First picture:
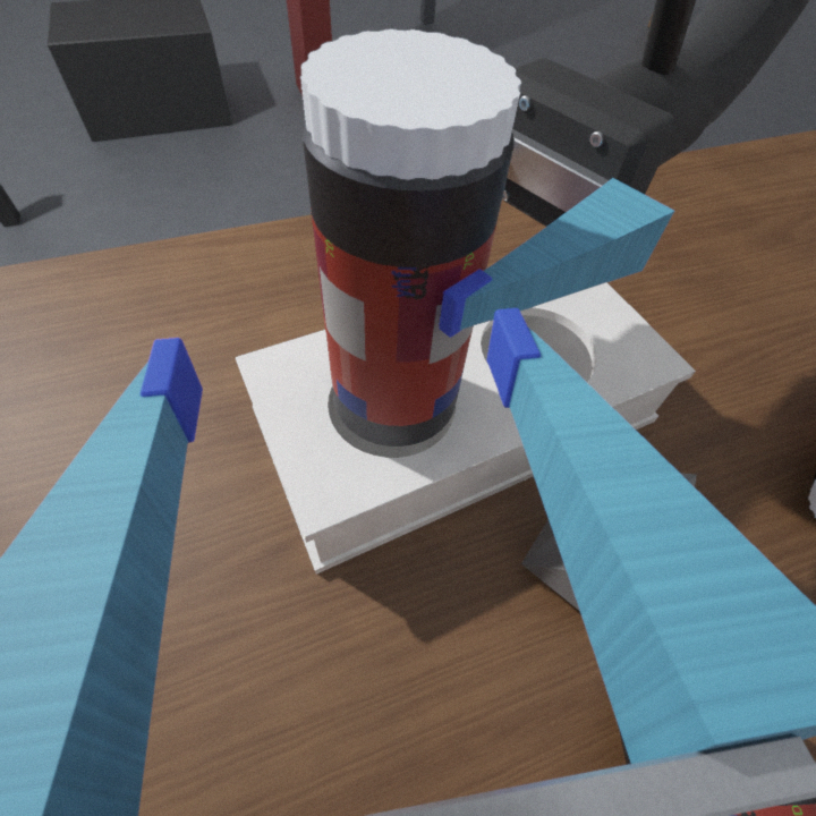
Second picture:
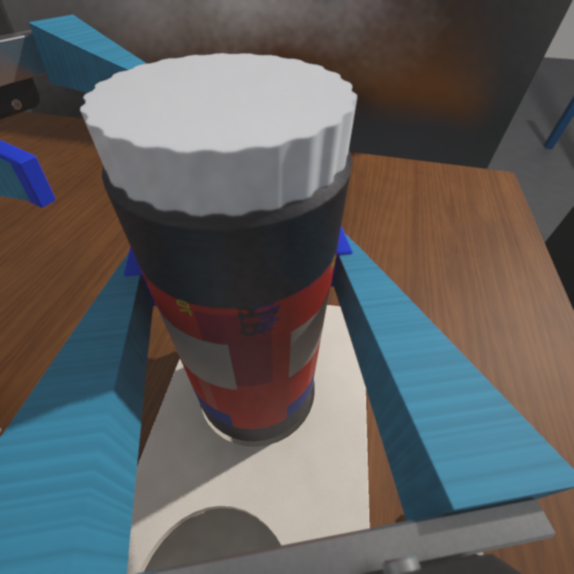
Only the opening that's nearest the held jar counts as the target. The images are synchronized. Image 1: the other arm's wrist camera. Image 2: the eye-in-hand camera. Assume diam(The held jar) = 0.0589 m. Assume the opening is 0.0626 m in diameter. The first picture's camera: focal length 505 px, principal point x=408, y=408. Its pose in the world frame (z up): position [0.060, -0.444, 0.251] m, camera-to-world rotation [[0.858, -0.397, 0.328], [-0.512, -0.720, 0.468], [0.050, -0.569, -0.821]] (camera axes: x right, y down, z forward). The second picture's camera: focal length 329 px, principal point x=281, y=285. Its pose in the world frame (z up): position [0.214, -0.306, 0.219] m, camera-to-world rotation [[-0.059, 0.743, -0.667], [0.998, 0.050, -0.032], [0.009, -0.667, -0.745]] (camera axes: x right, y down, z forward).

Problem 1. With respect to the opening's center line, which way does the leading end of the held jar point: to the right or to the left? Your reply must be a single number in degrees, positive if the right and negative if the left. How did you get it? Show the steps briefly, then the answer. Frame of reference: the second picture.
Leading end at x=255, y=383
50 mm back along its center line: x=250, y=330
If it were straight, that would be at x=250, y=330
The difference has a component of 0.2 px to the left
At about 2.42 px/mm, that's 0.2 / 2.42 = 0.1 mm
Its upper end leans asin(0.1 / 50) = 0° that way
Answer: 0
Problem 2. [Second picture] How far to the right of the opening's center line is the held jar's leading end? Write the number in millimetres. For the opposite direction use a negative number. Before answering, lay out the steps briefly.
Leading end at x=255, y=383, opening at x=257, y=384
Gap along the axis ≈ 4.5 mm
Pushed straight in, it lands at x=256, y=387
Its miss has a component of 1.3 px to the left
Scale that way ≈ 1.86 px/mm
Offset = 1.3 / 1.86 = 0.7 mm
Answer: -0.7
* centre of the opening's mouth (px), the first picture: x=391, y=401
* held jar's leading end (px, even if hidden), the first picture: x=395, y=396
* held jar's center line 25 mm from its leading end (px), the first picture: x=396, y=362
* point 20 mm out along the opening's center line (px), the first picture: x=393, y=376
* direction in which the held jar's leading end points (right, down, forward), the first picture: [-0.05, 0.57, 0.82]
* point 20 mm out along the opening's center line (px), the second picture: x=255, y=367
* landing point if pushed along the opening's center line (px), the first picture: x=394, y=401
